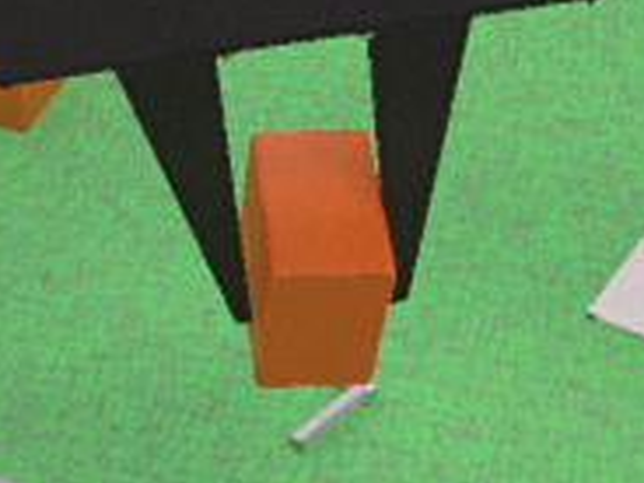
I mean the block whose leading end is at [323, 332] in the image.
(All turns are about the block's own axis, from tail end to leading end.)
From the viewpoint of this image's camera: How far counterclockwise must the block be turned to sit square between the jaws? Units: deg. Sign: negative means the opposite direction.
10.2
